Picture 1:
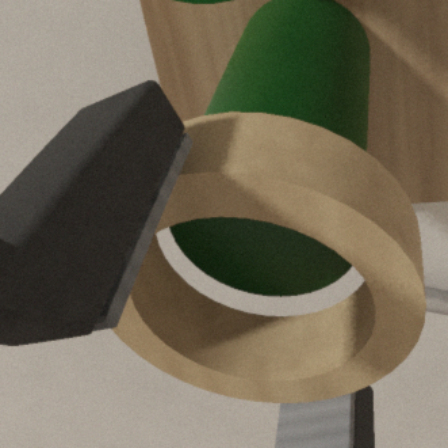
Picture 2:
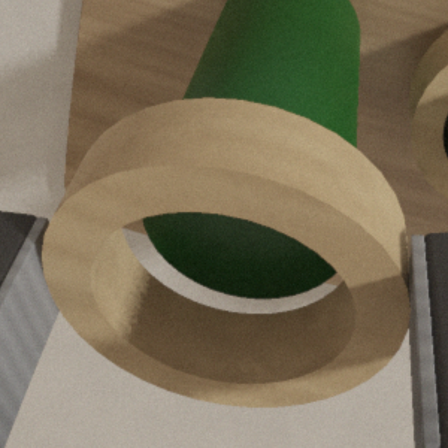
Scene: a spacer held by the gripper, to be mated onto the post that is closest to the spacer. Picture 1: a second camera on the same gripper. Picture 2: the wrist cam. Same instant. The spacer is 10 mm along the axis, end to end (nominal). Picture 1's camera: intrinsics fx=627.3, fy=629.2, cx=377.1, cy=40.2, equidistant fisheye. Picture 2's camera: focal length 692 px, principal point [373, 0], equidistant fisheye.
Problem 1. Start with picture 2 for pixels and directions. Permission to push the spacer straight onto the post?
Yes. It's lined up and straight, so push it straight on.
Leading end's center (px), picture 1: [263, 243]
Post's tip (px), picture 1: [263, 230]
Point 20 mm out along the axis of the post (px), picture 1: [230, 381]
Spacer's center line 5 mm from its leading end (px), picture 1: [256, 277]
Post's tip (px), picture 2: [245, 229]
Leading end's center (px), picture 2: [236, 237]
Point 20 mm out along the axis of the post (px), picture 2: [211, 392]
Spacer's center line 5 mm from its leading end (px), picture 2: [228, 273]
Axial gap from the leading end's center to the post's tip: 1.4 mm
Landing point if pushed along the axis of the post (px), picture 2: [238, 227]
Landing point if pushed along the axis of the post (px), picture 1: [265, 235]
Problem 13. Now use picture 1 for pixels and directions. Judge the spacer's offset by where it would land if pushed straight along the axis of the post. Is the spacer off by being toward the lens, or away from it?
Away from the lens, 0.7 mm.
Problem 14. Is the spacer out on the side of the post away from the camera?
Yes
